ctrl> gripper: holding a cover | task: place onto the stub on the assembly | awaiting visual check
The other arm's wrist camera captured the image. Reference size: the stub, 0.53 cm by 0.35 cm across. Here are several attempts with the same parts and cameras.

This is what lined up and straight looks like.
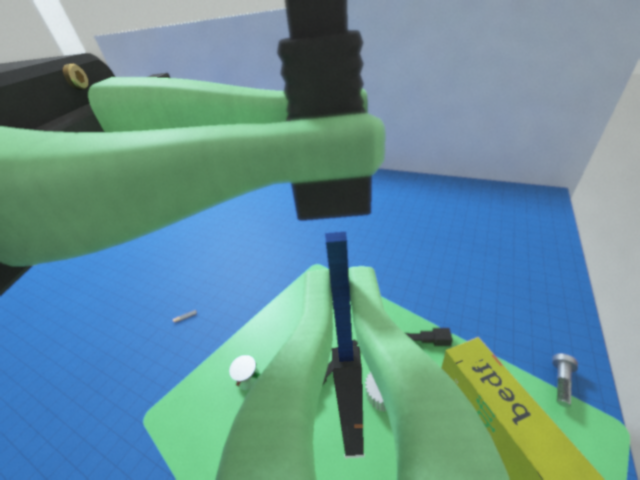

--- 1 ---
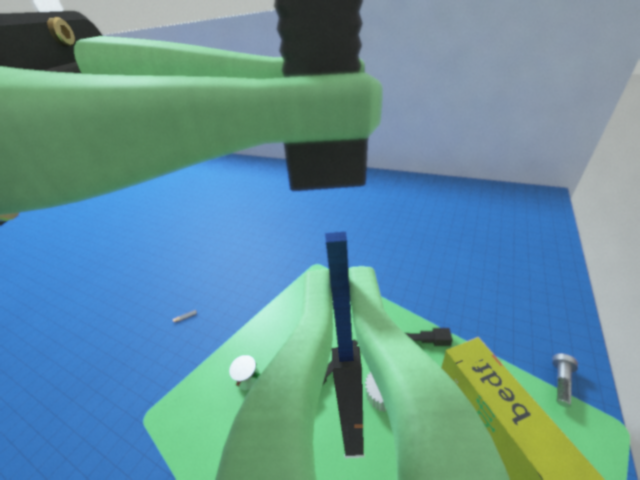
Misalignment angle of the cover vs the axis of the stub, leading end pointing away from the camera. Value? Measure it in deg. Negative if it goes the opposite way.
0
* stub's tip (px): (335, 236)
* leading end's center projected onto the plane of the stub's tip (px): (331, 230)
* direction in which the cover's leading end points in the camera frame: [0.05, 0.78, 0.63]

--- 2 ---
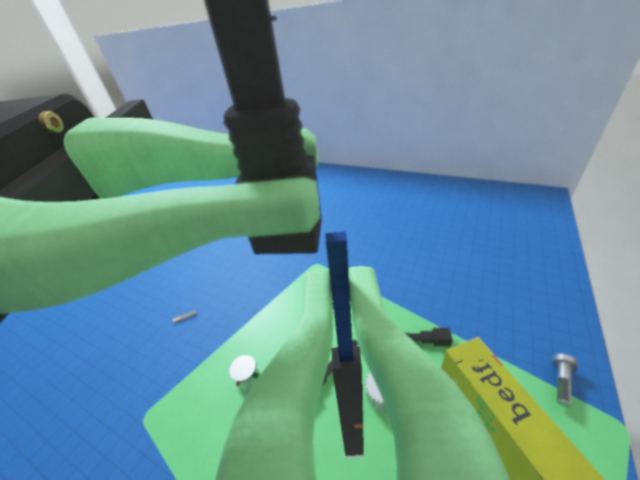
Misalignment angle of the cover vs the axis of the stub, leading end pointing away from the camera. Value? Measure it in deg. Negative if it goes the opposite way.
3
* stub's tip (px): (335, 236)
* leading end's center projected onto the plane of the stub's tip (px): (290, 237)
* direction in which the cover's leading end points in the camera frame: [0.10, 0.74, 0.67]

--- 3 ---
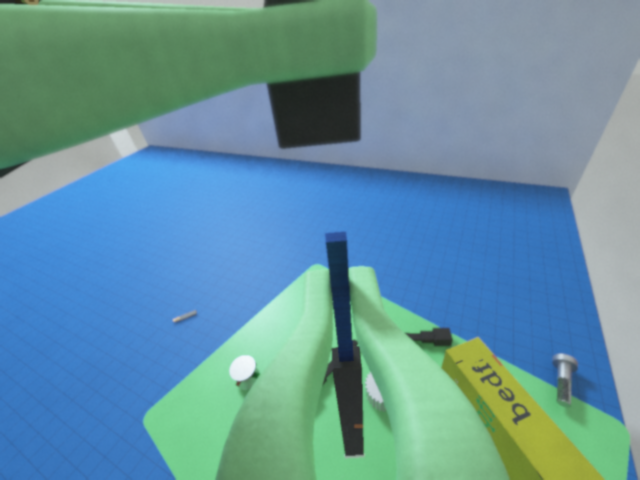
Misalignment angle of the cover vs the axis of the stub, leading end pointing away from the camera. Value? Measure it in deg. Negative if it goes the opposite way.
0
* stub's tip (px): (335, 236)
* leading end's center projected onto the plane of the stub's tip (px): (329, 228)
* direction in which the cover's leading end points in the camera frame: [0.10, 0.77, 0.63]

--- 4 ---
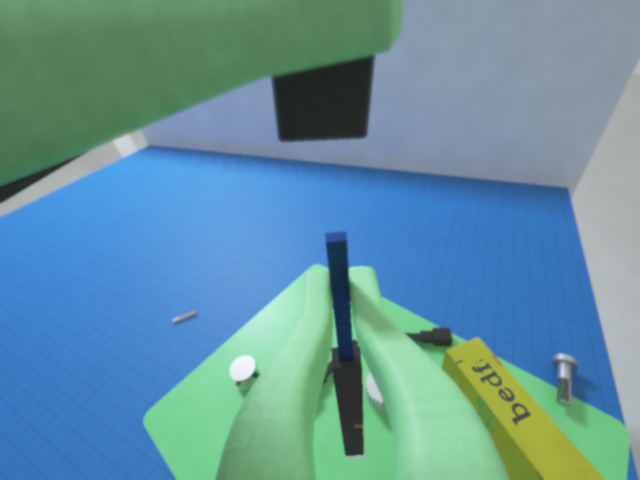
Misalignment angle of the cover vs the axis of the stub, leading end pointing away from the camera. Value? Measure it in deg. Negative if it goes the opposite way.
4
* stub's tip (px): (335, 236)
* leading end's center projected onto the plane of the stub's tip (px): (331, 235)
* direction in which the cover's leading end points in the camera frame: [0.01, 0.73, 0.69]

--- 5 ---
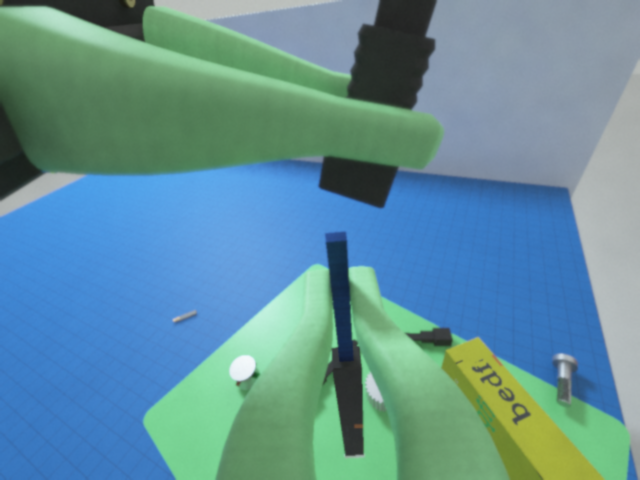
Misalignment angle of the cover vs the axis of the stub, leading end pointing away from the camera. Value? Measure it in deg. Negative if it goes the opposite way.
-2
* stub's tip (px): (335, 236)
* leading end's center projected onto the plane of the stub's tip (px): (357, 220)
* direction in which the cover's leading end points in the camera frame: [-0.17, 0.77, 0.61]

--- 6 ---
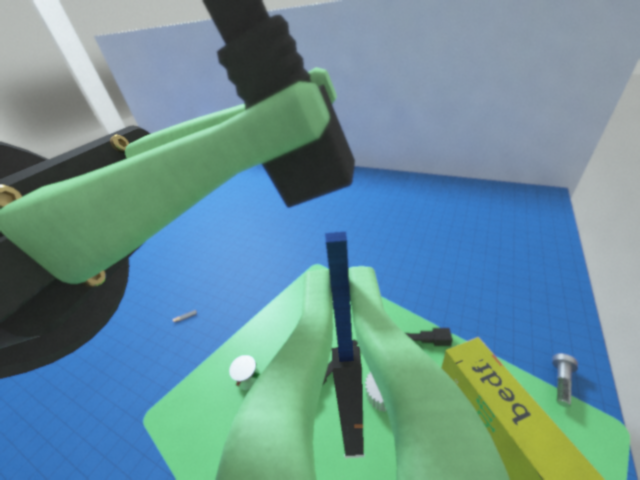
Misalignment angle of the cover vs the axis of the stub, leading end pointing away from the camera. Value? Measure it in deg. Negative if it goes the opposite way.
-7
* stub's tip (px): (335, 236)
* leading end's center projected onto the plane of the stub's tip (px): (327, 229)
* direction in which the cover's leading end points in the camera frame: [0.43, 0.76, 0.49]

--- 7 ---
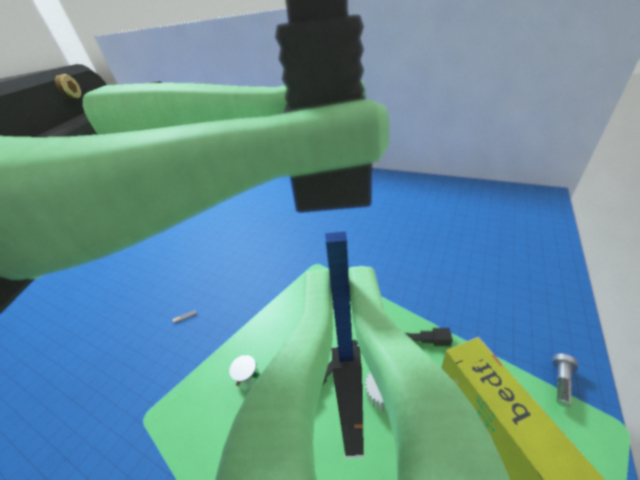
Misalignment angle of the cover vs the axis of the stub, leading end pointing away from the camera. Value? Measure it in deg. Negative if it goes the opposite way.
0
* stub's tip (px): (335, 236)
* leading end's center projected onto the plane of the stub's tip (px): (335, 236)
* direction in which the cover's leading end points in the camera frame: [0.10, 0.77, 0.63]
